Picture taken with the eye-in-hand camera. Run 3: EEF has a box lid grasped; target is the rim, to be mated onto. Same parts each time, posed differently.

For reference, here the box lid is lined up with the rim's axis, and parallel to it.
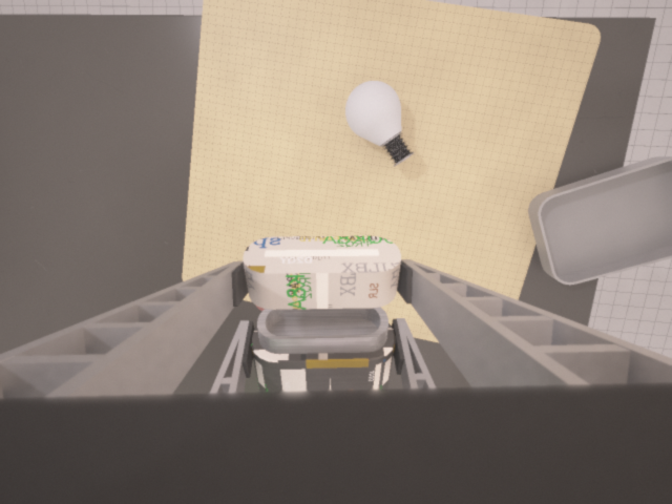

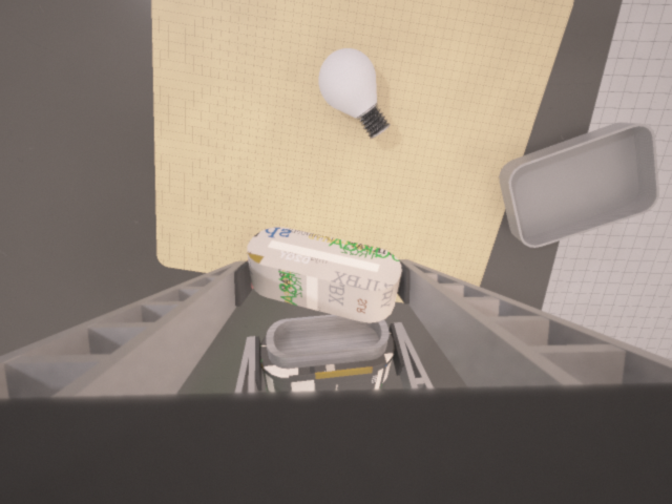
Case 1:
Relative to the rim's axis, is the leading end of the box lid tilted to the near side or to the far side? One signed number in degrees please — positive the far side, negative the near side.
-3
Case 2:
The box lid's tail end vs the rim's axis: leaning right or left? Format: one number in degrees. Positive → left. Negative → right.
0
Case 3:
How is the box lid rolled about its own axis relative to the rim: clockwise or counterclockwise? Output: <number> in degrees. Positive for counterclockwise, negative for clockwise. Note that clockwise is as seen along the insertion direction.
-24

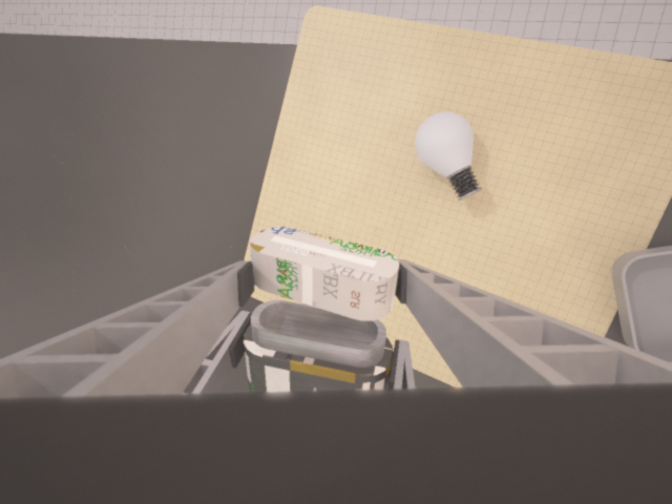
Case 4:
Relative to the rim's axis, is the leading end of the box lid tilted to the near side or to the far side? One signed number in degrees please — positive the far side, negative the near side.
0
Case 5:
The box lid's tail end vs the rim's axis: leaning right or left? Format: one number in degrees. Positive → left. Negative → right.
0
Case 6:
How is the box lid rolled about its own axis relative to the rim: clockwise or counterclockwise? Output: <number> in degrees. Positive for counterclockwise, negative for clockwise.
-11
